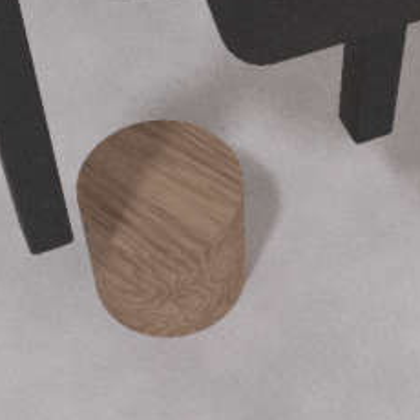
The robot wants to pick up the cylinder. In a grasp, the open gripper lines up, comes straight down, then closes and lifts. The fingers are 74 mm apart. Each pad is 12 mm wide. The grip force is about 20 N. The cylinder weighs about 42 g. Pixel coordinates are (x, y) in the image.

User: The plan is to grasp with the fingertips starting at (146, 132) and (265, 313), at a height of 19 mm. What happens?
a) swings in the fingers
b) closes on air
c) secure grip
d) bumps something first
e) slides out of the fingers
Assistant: c
